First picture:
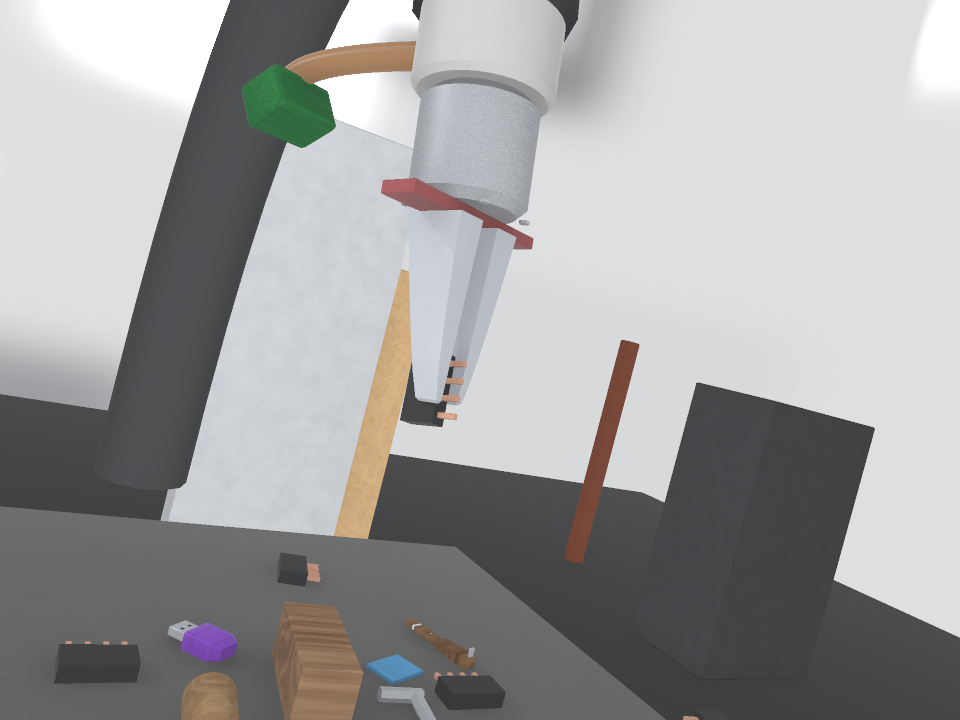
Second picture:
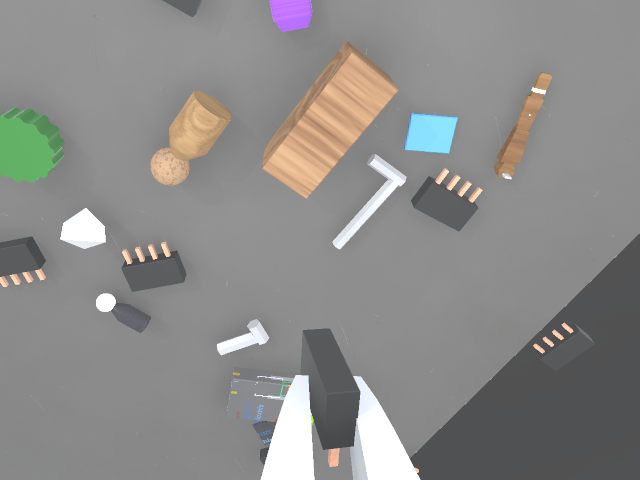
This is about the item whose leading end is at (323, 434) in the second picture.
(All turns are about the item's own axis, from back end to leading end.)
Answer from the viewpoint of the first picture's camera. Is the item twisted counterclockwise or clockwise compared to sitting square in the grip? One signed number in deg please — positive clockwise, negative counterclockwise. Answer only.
10

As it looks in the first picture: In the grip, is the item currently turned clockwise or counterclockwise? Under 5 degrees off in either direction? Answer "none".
clockwise

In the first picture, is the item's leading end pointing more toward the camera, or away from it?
toward

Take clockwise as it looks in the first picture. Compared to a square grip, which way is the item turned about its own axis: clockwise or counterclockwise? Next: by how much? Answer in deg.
clockwise, 10 degrees
